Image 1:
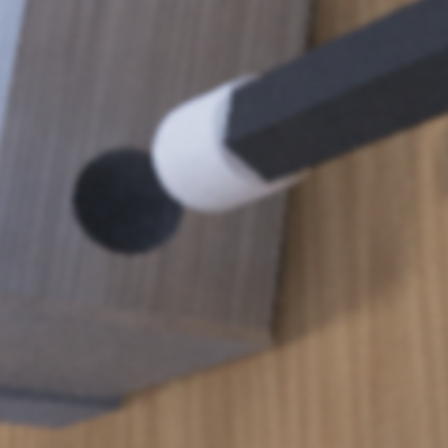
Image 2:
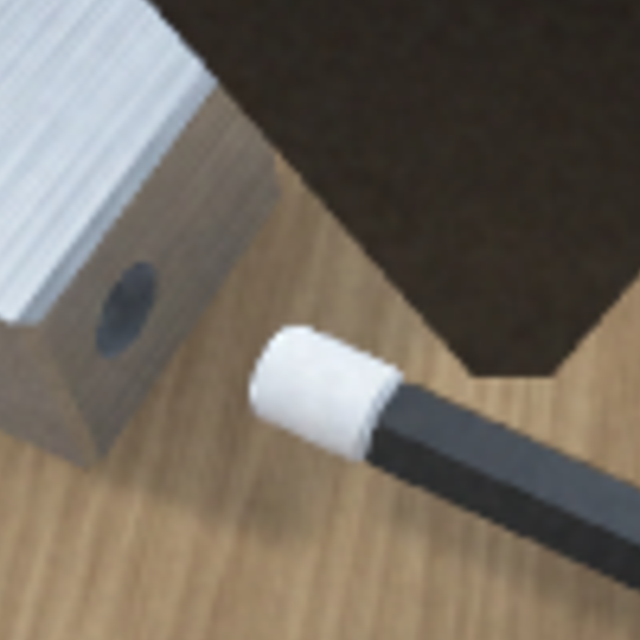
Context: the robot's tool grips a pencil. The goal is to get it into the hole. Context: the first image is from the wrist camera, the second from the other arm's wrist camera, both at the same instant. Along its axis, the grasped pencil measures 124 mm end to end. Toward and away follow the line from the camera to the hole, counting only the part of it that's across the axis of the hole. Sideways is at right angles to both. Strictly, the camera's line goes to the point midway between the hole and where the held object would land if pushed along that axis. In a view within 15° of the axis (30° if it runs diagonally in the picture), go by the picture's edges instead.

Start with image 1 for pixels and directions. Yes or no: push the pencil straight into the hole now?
No. Swing the pencil's tail end 2 deg toward the camera, pivoting on its leading end. Move the pencil 0.9 mm toward the camera. Then push it straight in.
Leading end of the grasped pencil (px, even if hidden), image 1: (204, 158)
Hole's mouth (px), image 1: (129, 201)
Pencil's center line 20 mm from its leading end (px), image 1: (321, 108)
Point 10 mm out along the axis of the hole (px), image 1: (173, 178)
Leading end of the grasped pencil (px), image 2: (270, 366)
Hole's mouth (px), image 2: (127, 309)
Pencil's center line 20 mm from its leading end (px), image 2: (460, 454)
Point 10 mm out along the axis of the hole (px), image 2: (218, 349)
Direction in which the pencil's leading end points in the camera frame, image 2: [-0.90, -0.41, 0.14]
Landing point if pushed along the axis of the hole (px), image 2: (132, 306)
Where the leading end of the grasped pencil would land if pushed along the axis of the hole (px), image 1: (136, 193)
